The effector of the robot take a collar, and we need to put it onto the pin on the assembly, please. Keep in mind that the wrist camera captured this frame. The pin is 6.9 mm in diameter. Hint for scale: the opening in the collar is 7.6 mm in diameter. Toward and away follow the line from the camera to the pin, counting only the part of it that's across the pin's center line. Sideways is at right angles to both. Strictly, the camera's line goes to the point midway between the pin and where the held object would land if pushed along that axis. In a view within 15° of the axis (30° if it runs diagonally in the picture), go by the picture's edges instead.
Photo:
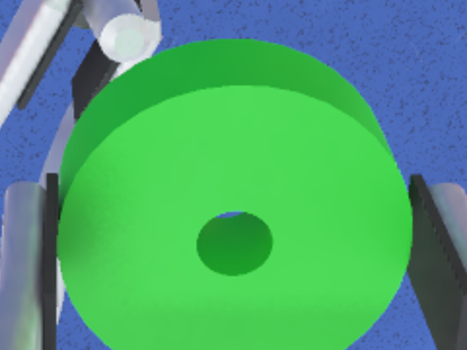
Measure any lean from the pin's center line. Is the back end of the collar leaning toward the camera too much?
Yes

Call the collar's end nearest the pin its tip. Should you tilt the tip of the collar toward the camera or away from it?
toward

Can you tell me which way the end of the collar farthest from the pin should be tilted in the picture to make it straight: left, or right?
Right

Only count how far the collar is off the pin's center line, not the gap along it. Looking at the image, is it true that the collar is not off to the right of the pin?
No

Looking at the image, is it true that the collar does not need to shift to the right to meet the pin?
Yes

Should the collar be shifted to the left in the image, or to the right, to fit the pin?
It should be shifted to the left.

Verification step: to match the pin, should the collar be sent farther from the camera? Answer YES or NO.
NO

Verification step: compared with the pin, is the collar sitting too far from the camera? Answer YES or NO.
YES
